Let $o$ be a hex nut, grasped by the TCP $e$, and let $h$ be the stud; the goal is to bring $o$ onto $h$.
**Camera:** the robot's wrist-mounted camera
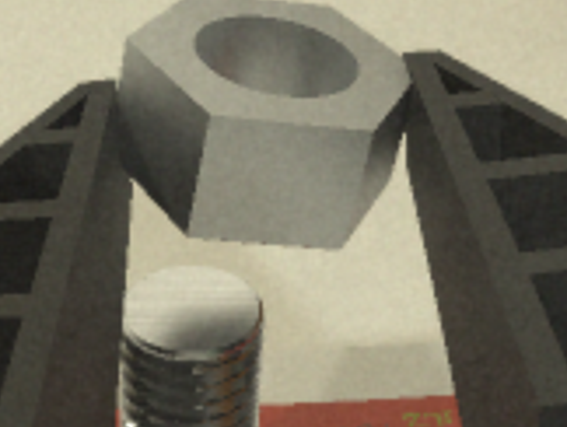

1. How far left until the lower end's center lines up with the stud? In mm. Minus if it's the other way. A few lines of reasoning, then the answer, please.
Lower end at [252, 170], stud at [191, 307]
Gap along the axis ≈ 17.9 mm
Pushed straight on, it lands at [247, 279]
Its miss has a component of 55.8 px right
Scale that way ≈ 7.45 px/mm
Offset = 55.8 / 7.45 = 7.5 mm
Final answer: 7.5
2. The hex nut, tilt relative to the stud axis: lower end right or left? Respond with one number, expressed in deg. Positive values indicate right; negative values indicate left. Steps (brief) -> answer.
Lower end at [252, 170]
10 mm back along its center line: [266, 103]
If it were straight, that would be at [254, 102]
The difference has a component of 12.1 px right
At about 8.04 px/mm, that's 12.1 / 8.04 = 1.5 mm
Its tail end leans asin(1.5 / 10) = 9° that way, so its lower end points left
Final answer: -9
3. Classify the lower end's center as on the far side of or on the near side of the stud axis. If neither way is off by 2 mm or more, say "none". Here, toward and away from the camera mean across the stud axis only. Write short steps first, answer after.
Lower end at [252, 170], stud at [191, 307]
Gap along the axis ≈ 17.9 mm
Pushed straight on, it lands at [247, 279]
Its miss has a component of 28.3 px to the far side
Scale that way ≈ 4.62 px/mm
Offset = 28.3 / 4.62 = 6.1 mm
Final answer: far side
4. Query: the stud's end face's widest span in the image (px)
136 px
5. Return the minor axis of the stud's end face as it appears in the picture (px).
85 px
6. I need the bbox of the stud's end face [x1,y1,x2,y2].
[123, 266, 259, 351]
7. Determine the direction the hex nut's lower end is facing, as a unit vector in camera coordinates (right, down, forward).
[-0.13, 0.90, 0.41]
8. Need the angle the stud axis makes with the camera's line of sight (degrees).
51 degrees
